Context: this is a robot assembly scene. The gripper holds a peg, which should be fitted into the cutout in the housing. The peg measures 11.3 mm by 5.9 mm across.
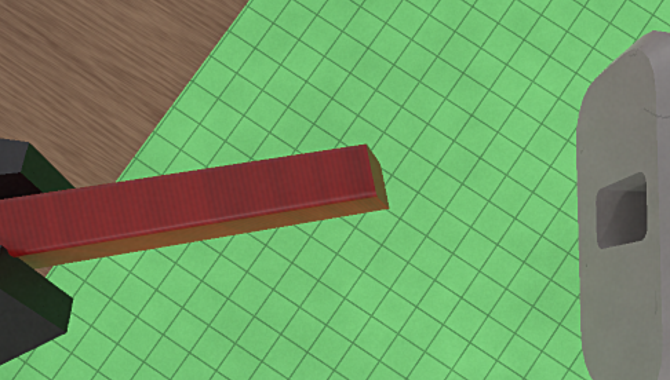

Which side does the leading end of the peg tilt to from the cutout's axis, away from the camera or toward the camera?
toward
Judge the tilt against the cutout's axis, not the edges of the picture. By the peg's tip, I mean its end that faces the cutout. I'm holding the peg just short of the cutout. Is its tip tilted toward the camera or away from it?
Toward the camera.
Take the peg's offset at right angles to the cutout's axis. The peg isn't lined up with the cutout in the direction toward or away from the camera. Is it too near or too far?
Too far
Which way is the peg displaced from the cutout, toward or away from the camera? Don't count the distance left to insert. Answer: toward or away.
away
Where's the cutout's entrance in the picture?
x=619, y=213
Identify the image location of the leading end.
x=378, y=178
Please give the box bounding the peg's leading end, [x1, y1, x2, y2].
[365, 142, 389, 209]
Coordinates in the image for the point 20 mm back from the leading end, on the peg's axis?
x=200, y=207
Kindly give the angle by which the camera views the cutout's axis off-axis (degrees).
63.2
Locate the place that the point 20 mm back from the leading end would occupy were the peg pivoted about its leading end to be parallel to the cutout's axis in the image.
x=183, y=169
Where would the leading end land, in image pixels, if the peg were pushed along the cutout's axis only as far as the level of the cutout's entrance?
x=580, y=188
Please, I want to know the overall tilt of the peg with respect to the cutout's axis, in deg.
15.8
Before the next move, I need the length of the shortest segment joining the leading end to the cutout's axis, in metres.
0.0122
